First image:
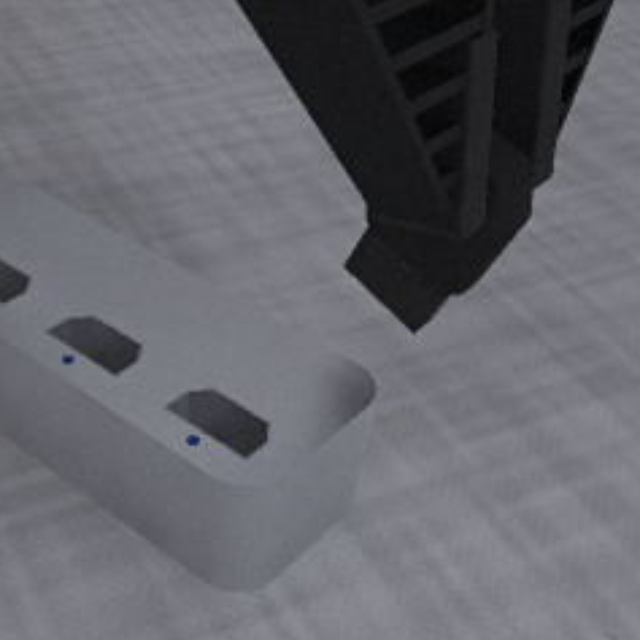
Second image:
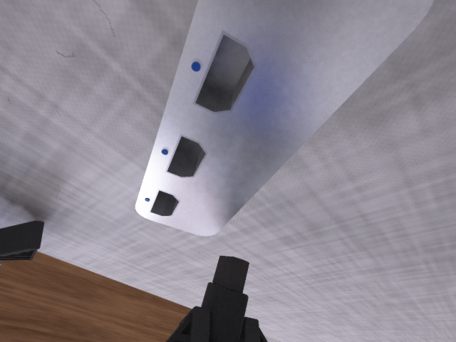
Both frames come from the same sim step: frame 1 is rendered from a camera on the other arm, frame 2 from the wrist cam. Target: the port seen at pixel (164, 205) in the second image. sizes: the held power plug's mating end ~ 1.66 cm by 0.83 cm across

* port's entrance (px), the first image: (222, 419)
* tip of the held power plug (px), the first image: (391, 290)
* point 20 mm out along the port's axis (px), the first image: (229, 318)
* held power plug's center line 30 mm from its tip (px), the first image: (481, 163)
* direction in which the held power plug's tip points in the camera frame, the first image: [-0.28, 0.47, 0.83]
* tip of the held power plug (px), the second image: (235, 258)
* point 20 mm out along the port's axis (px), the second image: (147, 253)
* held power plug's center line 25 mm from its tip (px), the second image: (217, 326)
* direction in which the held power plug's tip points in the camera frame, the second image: [0.28, -0.86, 0.42]
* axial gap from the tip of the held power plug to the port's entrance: 9.9 mm
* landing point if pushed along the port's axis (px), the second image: (236, 237)
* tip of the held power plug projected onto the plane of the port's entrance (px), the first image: (382, 336)
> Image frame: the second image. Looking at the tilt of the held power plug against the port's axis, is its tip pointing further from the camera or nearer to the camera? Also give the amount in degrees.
nearer, 20 deg
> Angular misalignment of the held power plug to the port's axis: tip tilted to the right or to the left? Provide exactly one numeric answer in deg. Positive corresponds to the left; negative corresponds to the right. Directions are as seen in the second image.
-7
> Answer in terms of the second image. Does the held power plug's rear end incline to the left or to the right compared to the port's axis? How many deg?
left, 7 deg
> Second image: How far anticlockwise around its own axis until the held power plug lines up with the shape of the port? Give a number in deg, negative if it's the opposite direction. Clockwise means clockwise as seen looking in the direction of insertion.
0
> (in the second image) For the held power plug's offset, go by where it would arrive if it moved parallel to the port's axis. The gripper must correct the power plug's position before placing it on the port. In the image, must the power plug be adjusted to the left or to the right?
To the left
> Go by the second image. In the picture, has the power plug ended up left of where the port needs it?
No
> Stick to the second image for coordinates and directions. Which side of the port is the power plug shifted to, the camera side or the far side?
The far side, 15.3 mm.
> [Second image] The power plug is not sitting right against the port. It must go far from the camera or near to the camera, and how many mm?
Near to the camera, by 15.3 mm.
